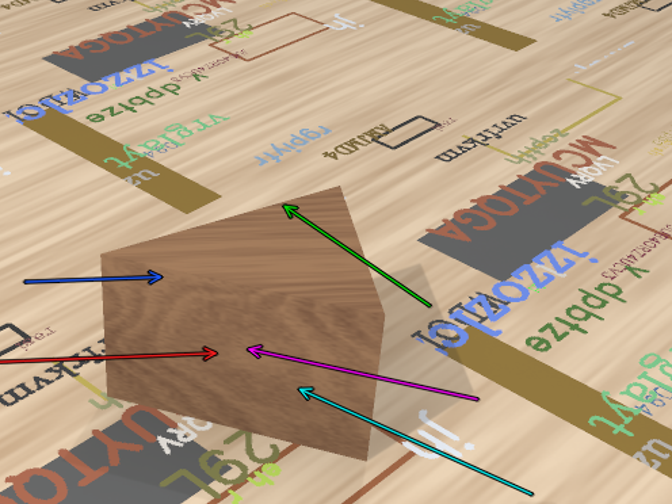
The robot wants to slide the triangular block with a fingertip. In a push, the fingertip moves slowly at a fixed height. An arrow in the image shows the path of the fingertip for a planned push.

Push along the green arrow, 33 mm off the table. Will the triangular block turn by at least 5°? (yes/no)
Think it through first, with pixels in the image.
The push goes from [429, 305] to [284, 206].
In the image, it goes mostly left.
The center of mass is at [270, 321]. Projected to the push's height, it's at [273, 277].
The push's line passes above the center of mass.
Pushing left, above the center of mass, turns it counterclockwise.
Answer: yes
